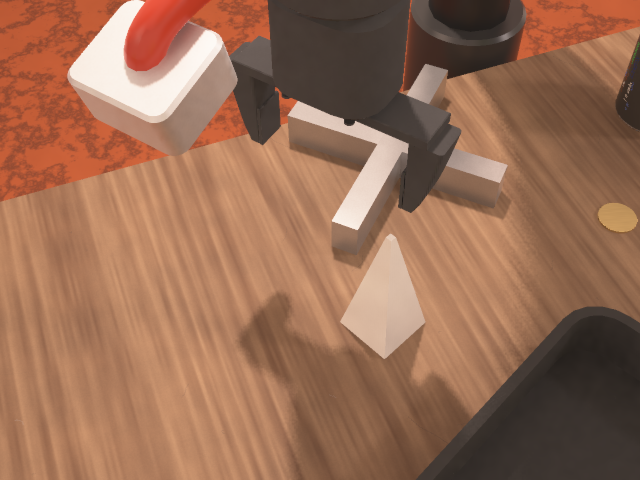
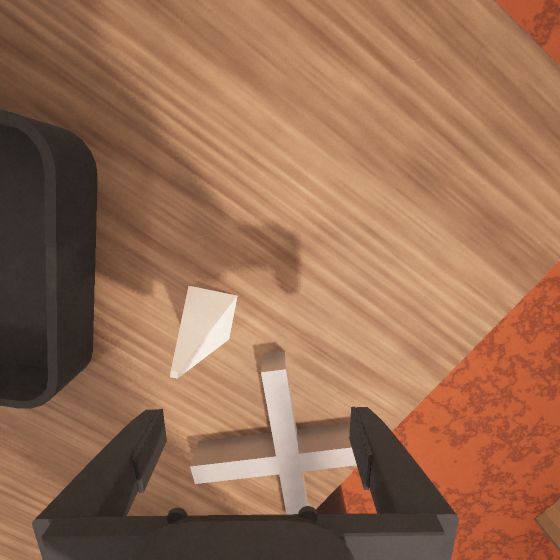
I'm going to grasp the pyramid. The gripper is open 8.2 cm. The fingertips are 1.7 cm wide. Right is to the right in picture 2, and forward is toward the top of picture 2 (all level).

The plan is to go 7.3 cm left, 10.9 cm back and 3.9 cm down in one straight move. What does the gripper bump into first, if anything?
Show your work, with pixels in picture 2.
Path of the gripper's tip: (257, 423) to (155, 517)
Height above the table: 9.7 cm to 5.7 cm
Nothing is in the way.
Answer: Nothing
